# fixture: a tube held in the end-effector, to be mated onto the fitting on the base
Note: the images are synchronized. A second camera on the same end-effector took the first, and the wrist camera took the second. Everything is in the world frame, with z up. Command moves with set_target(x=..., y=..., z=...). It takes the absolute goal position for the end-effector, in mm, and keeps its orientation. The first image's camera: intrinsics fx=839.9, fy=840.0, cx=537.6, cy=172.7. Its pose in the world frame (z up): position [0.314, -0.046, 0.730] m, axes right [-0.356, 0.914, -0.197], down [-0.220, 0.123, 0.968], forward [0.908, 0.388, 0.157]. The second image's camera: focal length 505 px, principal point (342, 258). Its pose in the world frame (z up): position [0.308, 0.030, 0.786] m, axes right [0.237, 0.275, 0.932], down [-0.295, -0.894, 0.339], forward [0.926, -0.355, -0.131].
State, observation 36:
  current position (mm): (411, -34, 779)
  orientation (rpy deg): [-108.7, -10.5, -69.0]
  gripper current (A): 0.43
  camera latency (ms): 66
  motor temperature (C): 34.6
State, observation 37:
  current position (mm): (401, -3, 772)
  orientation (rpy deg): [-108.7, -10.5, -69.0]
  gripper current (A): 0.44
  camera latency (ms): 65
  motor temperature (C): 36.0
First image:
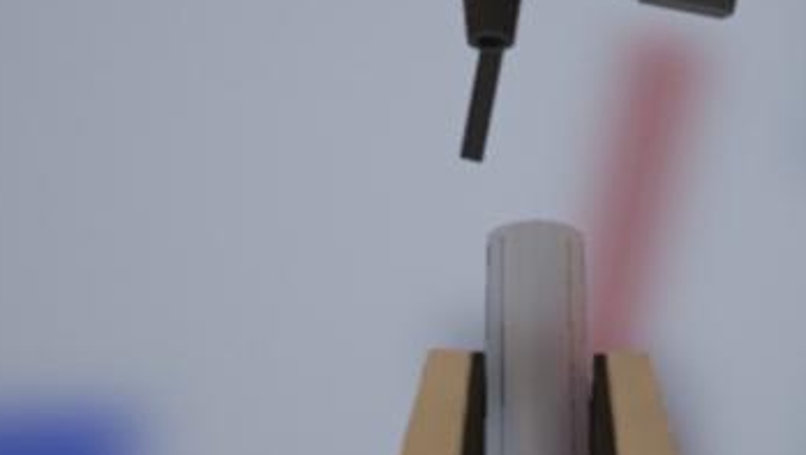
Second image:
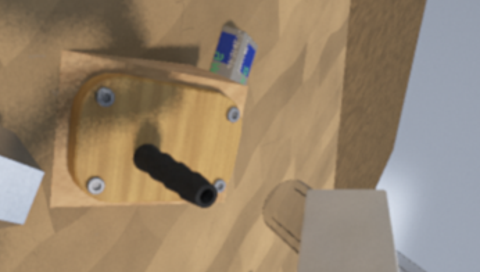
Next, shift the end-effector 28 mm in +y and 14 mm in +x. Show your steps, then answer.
Now at (401, -3, 772)
Move by (14, 28, 0)
x: 401 + 14 = 415
y: -3 + 28 = 25
z: 772 + 0 = 772
Answer: set_target(x=415, y=25, z=772)
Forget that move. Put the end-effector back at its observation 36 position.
set_target(x=411, y=-34, z=779)
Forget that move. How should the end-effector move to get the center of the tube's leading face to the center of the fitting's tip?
set_target(x=411, y=-11, z=748)
